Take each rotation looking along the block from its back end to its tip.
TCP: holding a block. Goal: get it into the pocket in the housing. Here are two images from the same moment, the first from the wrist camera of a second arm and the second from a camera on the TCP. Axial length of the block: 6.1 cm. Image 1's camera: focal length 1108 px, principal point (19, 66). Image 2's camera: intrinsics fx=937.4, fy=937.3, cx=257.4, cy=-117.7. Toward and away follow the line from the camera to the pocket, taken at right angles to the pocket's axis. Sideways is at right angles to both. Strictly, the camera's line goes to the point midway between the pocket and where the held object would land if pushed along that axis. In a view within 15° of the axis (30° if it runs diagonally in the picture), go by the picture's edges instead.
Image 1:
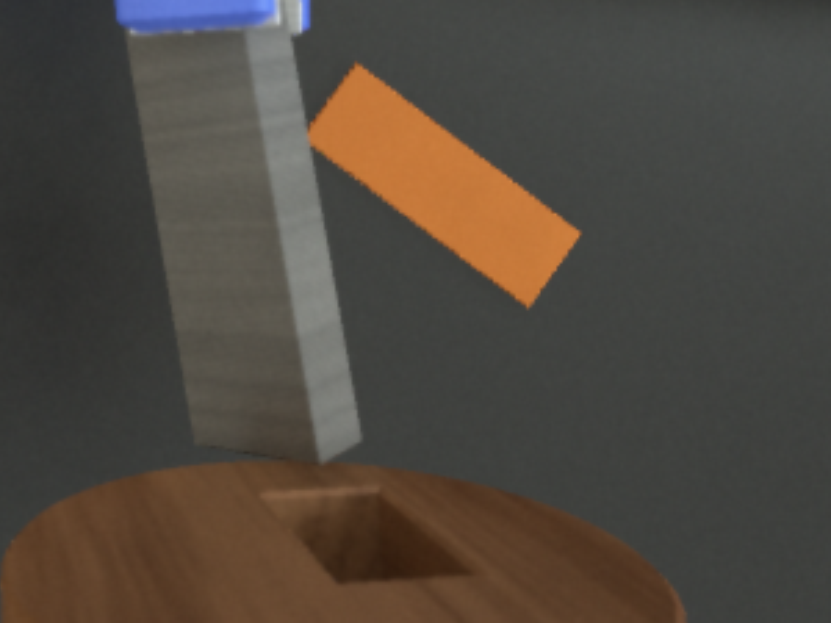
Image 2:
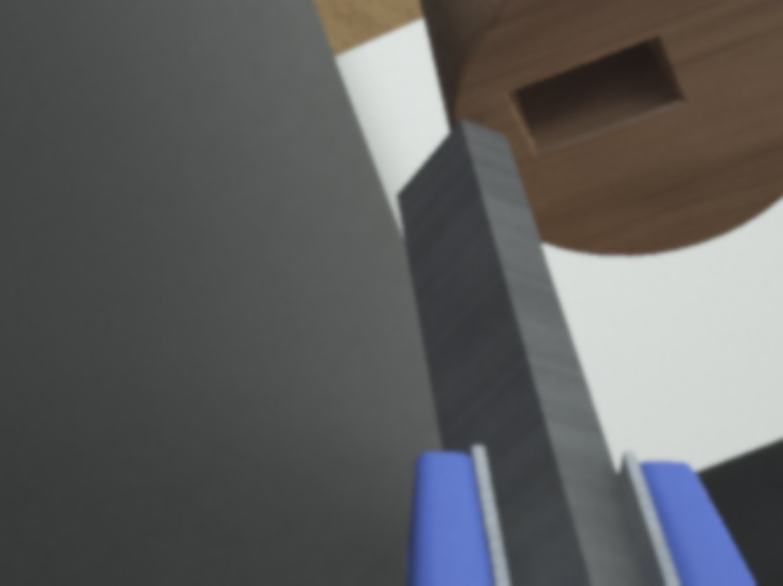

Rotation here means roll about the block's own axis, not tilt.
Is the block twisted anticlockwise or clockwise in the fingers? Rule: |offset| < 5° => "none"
clockwise

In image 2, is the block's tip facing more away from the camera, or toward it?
away
